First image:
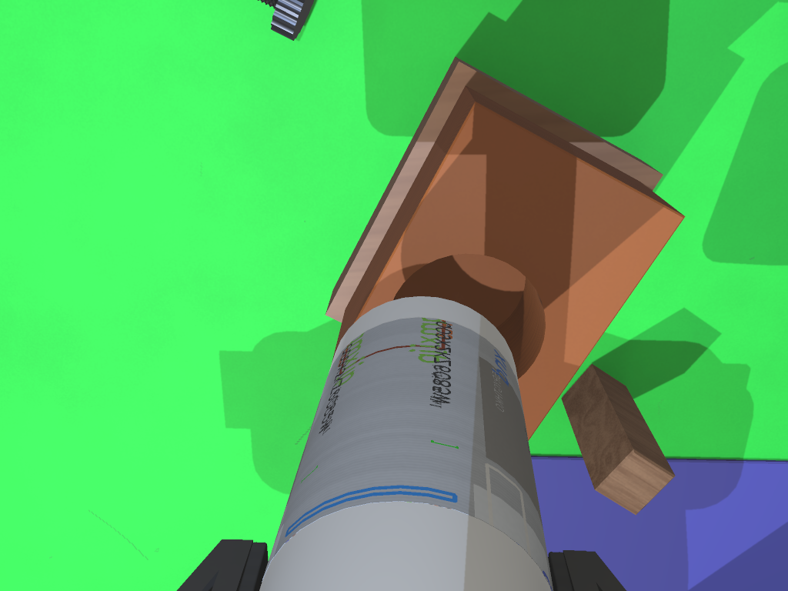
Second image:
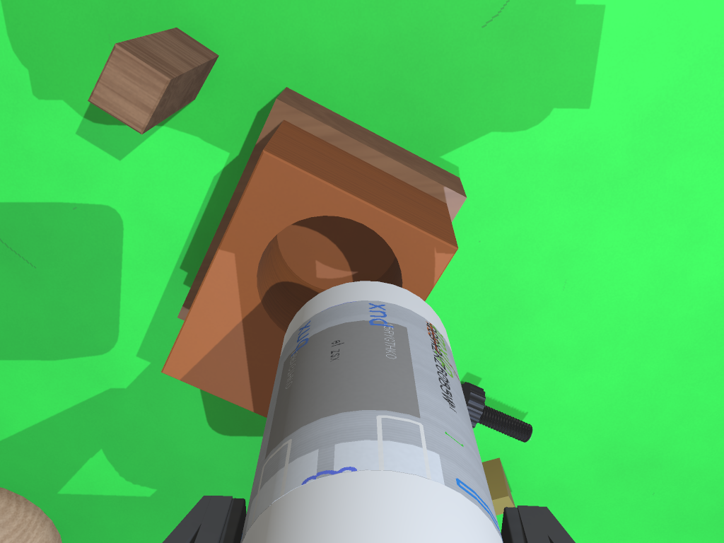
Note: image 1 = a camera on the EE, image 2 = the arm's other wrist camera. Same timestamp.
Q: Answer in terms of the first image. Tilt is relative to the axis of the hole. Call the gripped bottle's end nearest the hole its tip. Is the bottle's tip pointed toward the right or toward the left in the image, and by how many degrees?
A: Toward the right, 3°
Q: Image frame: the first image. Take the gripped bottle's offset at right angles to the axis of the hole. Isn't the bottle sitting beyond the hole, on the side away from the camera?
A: No
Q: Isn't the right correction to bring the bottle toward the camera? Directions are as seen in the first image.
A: No
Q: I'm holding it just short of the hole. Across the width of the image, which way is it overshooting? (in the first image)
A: To the left.
